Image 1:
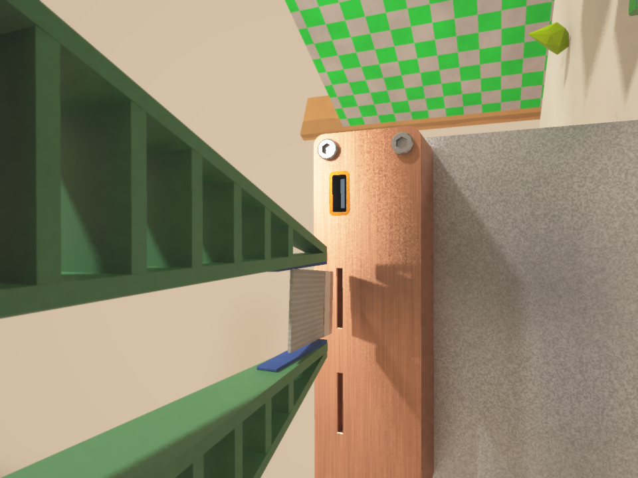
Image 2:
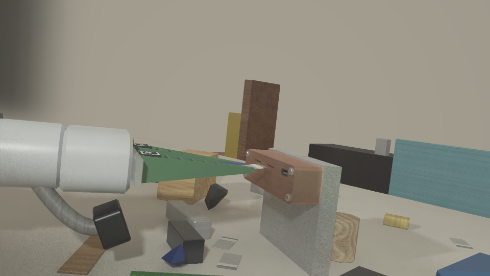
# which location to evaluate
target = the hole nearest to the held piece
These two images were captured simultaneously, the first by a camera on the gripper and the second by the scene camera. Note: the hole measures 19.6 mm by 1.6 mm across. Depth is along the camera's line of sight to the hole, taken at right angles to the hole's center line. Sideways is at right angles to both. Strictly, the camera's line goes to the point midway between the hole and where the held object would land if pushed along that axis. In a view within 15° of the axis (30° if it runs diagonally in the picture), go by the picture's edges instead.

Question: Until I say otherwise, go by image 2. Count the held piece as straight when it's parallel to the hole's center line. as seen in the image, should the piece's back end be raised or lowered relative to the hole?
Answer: it should be raised.
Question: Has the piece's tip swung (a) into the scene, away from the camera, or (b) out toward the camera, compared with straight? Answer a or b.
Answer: a
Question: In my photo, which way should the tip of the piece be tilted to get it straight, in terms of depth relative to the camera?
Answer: Toward the camera
